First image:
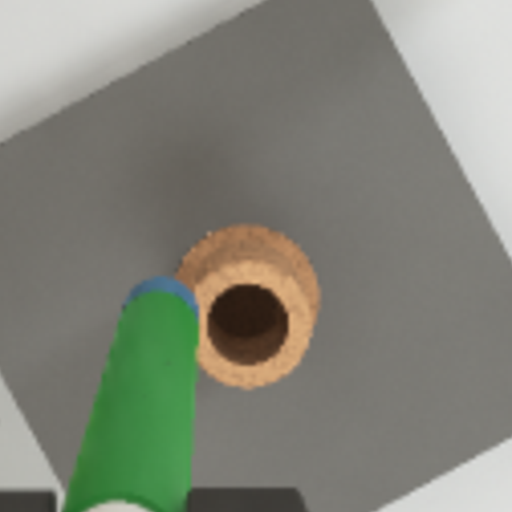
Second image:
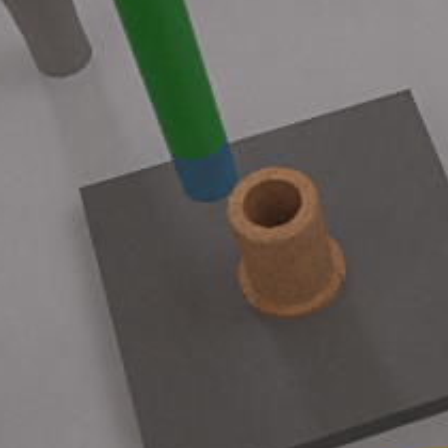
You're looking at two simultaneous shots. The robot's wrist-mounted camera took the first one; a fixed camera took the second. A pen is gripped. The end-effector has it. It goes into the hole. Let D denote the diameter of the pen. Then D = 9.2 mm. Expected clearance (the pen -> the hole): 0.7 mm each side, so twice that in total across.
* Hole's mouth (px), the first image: [247, 324]
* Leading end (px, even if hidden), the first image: [161, 314]
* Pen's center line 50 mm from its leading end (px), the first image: [146, 397]
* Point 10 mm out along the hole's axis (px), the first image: [248, 337]
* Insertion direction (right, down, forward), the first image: [-0.02, -0.01, 1.00]
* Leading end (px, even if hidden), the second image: [211, 183]
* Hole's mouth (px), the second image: [272, 203]
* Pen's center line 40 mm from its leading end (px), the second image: [153, 13]
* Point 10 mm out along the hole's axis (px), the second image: [262, 169]
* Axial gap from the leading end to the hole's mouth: 20 mm
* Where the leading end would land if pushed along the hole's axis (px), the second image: [234, 249]
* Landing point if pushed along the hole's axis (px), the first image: [165, 290]

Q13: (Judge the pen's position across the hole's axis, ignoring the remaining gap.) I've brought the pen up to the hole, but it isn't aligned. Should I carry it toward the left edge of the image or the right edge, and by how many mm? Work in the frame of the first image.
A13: The right edge, 10 mm

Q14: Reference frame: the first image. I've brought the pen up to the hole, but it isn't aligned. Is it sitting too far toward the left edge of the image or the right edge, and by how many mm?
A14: The left edge, 10 mm

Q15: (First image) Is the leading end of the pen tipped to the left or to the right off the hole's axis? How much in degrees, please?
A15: 0 degrees

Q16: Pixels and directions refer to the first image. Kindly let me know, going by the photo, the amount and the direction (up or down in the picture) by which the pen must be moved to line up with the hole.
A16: Down, 4 mm

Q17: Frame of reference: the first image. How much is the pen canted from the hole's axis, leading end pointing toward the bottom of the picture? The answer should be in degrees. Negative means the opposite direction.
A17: 0

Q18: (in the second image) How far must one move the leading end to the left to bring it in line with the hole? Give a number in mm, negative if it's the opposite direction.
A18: -9

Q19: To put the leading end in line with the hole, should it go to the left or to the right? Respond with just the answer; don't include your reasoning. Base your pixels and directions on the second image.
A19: Right

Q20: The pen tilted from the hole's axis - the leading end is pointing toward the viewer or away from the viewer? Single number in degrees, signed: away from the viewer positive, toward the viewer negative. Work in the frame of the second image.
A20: 0
